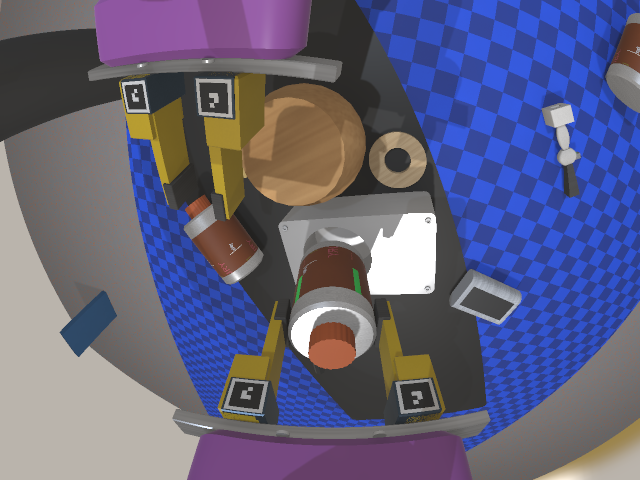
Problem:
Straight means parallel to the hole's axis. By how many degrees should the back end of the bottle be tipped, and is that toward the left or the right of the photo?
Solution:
11°, toward the left.
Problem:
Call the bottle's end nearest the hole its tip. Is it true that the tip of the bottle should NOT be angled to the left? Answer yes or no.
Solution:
yes
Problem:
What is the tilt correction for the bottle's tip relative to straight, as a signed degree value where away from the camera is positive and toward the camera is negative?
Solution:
-9°
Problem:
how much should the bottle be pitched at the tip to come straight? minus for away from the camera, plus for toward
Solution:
+9°
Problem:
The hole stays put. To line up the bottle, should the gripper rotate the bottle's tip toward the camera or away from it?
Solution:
Rotate the tip 9° toward the camera.
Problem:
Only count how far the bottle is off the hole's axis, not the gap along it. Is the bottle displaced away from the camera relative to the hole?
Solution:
Yes
